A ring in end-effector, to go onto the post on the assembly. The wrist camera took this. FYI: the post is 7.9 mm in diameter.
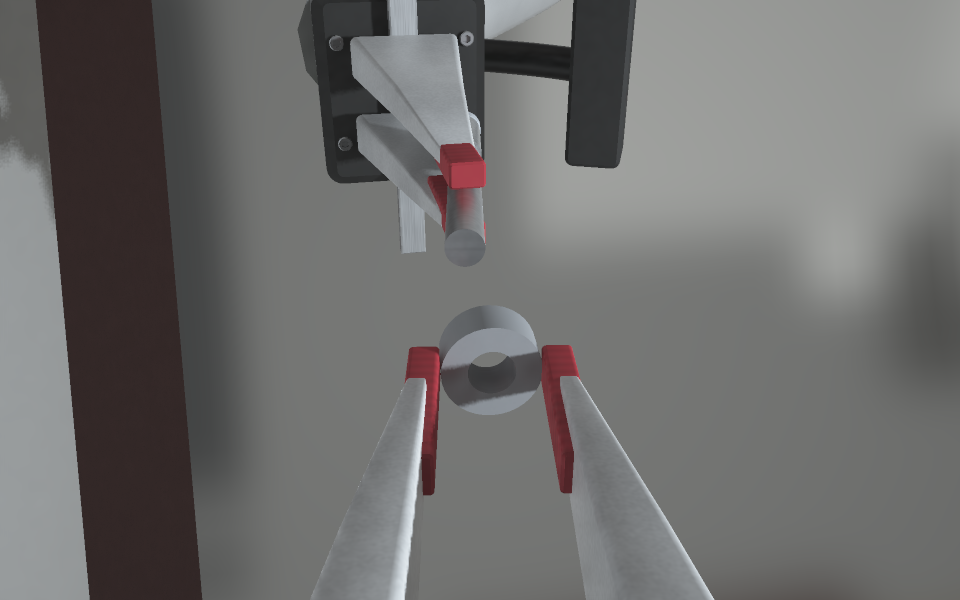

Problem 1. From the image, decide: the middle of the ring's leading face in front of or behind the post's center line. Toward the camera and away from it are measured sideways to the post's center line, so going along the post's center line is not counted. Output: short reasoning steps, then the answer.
Leading end at (487, 347), post at (464, 248)
Gap along the axis ≈ 0.9 mm
Pushed straight on, it lands at (486, 345)
Its miss has a component of 97.8 px away from the viewer
Scale that way ≈ 4.49 px/mm
Offset = 97.8 / 4.49 = 21.8 mm
Answer: behind

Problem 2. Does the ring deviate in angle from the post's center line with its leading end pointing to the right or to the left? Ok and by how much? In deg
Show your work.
Leading end at (487, 347)
10 mm back along its center line: (492, 373)
If it were straight, that would be at (488, 374)
The difference has a component of 3.8 px to the right
At about 5.21 px/mm, that's 3.8 / 5.21 = 0.7 mm
Its rear end leans asin(0.7 / 10) = 4° that way, so its leading end points to the left
Answer: left, 4 degrees
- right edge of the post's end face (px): (485, 247)
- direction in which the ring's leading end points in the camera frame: [-0.09, -0.45, 0.89]
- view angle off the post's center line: 23 degrees
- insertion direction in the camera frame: [-0.02, -0.46, 0.89]
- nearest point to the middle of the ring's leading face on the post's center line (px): (464, 249)
